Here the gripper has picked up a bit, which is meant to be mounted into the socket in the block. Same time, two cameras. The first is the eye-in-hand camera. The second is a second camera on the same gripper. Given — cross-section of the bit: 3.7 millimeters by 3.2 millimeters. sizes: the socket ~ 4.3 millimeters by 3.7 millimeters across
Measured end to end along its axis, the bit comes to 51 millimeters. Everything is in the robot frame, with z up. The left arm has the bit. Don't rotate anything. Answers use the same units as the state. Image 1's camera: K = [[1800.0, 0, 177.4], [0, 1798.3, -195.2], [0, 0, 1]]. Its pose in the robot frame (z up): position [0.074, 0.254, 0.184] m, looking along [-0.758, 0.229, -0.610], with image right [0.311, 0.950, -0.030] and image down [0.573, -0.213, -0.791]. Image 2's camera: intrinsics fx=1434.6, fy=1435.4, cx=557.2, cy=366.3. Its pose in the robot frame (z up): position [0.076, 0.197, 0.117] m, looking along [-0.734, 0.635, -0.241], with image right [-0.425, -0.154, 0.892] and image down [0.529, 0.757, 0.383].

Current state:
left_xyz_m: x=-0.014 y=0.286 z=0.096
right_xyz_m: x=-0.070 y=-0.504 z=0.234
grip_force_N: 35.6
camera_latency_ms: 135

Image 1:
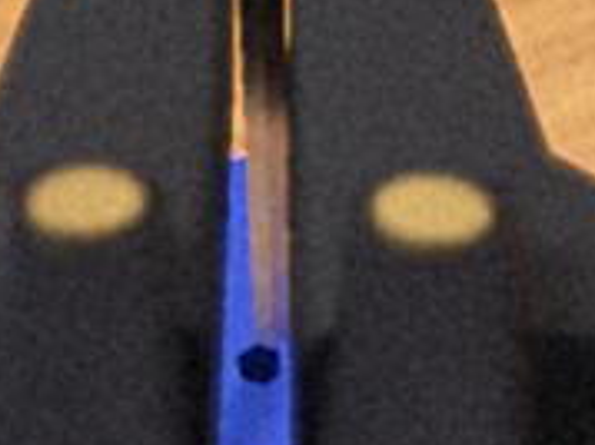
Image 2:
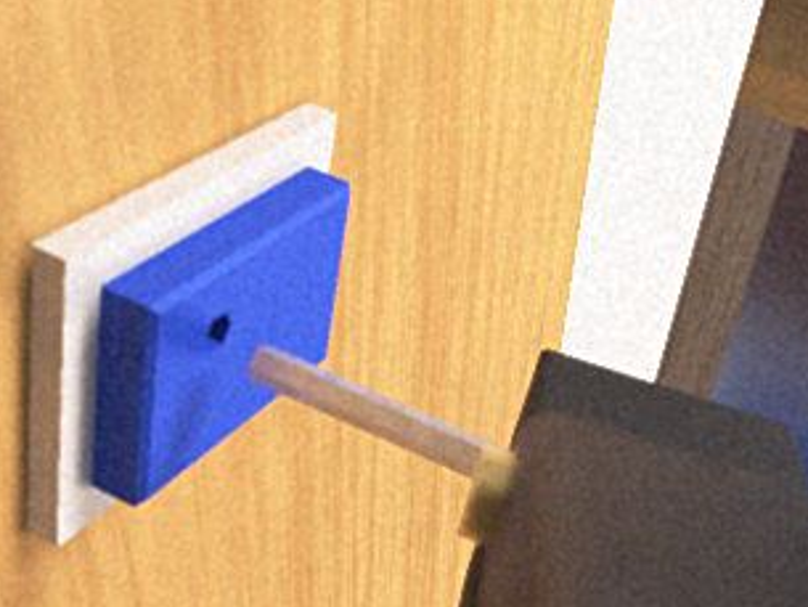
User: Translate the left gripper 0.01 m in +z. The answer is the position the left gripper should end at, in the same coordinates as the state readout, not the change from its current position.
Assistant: x=-0.014 y=0.286 z=0.106
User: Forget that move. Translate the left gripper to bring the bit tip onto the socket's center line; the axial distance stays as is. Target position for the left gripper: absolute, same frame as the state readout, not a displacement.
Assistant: x=-0.014 y=0.285 z=0.096
